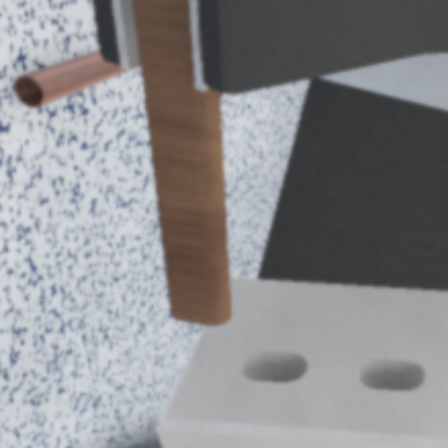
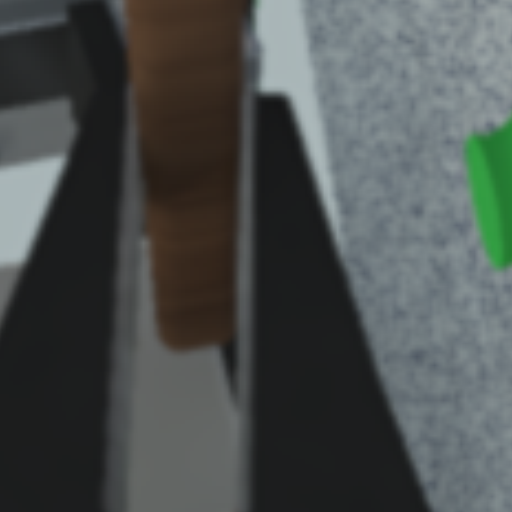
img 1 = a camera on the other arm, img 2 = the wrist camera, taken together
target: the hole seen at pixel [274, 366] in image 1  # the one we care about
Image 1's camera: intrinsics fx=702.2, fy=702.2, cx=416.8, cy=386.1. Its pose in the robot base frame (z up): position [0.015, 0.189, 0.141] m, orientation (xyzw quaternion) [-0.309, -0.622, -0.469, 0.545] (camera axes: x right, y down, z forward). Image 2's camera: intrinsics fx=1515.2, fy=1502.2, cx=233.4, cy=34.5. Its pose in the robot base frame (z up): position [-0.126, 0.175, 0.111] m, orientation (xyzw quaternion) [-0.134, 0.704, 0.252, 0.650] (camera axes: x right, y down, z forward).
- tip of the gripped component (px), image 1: (201, 313)
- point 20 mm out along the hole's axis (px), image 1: (250, 232)
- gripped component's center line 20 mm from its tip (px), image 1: (188, 161)
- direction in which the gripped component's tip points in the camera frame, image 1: [-0.13, 0.74, 0.65]
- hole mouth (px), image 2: (93, 347)
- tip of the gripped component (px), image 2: (197, 325)
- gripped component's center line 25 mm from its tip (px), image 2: (192, 208)
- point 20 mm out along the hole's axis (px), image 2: (98, 242)
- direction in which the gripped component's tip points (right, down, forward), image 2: [-0.01, 0.53, 0.85]
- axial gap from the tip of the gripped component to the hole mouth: 6.0 mm
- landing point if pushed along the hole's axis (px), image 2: (192, 354)
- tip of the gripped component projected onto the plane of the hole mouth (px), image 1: (210, 349)
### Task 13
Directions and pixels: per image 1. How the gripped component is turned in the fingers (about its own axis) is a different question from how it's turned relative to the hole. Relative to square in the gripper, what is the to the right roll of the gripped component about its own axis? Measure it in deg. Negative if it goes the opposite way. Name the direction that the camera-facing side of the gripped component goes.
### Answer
12
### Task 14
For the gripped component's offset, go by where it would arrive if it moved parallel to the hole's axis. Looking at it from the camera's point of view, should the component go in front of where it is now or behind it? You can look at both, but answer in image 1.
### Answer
front
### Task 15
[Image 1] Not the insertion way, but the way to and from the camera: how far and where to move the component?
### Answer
5.8 mm closer to the camera
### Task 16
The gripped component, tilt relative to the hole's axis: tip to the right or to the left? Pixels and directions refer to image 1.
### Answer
left
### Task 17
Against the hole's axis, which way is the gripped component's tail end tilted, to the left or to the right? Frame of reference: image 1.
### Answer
right
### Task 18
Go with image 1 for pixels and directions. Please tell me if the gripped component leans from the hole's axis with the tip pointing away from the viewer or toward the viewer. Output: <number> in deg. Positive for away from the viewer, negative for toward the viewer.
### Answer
-1
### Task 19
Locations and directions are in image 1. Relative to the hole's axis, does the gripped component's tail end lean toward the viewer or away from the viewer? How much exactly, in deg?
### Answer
1° away
